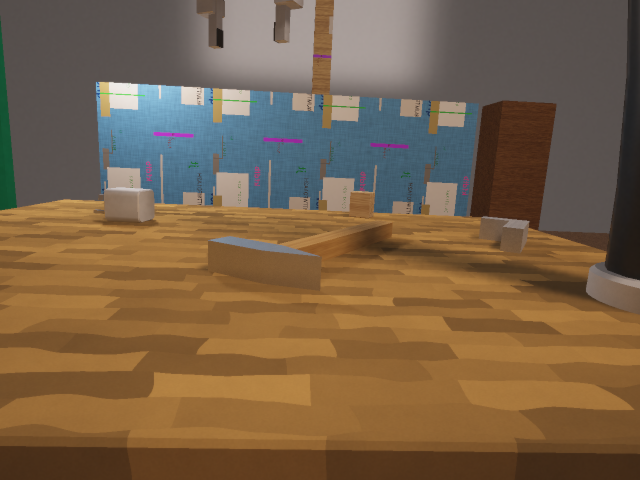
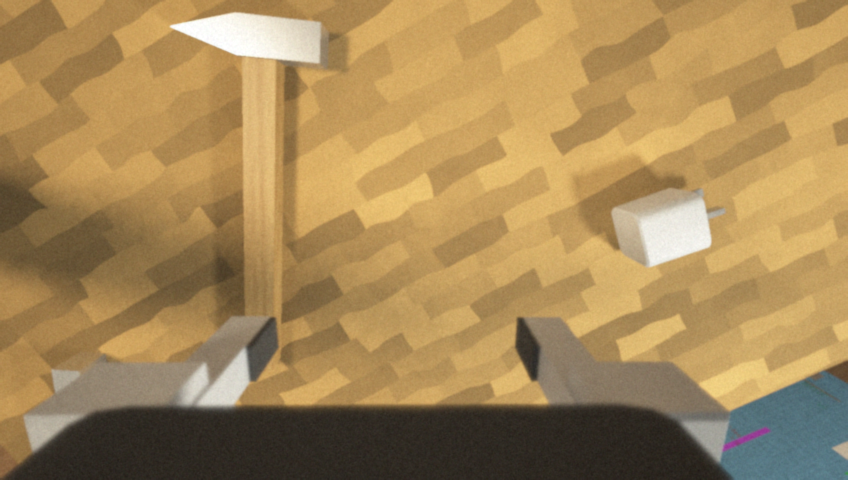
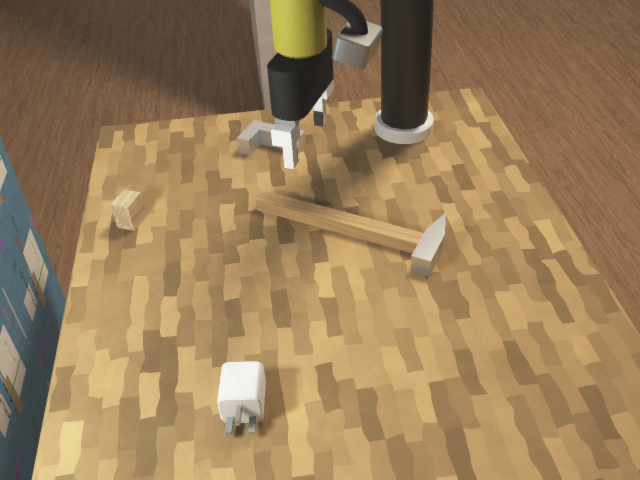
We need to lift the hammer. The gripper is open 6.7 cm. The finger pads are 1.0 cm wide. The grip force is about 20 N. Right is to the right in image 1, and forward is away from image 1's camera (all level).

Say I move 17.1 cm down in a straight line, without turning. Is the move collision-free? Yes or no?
Yes
